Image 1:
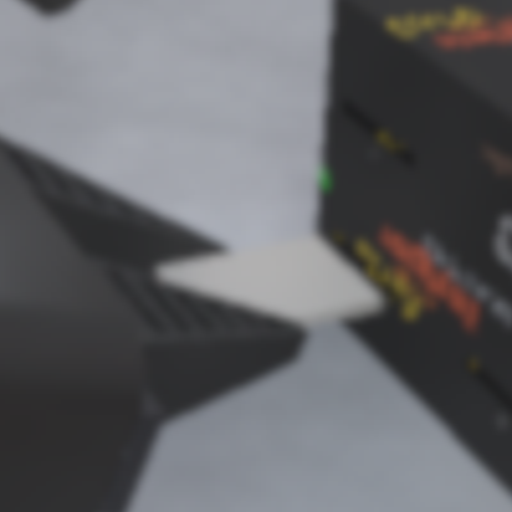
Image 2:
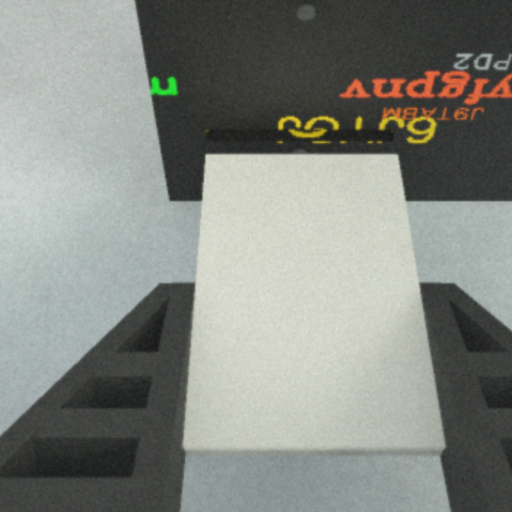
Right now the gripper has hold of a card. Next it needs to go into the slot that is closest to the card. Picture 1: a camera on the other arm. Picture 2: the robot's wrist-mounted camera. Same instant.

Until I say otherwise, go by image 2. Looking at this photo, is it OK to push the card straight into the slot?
Yes. It's lined up and straight, so guide it straight in.
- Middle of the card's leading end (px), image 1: (348, 271)
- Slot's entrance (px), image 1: (365, 266)
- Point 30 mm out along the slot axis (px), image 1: (212, 299)
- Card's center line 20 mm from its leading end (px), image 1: (247, 293)
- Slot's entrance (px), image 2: (300, 135)
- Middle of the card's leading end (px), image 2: (301, 158)
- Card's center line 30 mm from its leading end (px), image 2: (312, 428)
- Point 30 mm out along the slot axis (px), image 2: (310, 388)
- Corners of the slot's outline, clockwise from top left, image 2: (205, 129), (395, 129), (392, 141), (206, 141)
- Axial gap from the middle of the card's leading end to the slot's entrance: 3.4 mm
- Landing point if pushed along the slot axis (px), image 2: (300, 135)
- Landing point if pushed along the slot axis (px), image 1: (365, 267)
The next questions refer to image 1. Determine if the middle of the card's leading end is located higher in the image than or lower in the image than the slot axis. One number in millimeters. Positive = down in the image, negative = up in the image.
0.1
